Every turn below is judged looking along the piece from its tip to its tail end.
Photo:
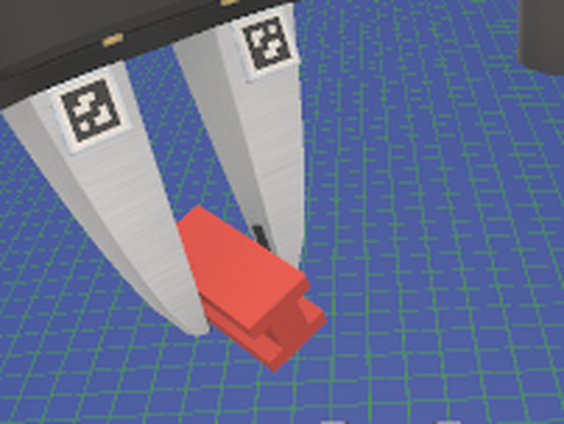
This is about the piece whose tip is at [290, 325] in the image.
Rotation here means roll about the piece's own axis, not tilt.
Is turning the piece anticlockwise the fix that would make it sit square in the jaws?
no

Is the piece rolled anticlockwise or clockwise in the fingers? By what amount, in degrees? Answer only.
anticlockwise, 19°
